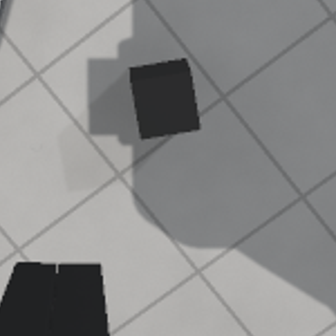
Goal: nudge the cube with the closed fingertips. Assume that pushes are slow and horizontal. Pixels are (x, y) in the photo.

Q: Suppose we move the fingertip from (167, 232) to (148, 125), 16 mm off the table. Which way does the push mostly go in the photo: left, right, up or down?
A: up

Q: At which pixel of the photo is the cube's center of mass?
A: (164, 97)

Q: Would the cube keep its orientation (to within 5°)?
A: No.
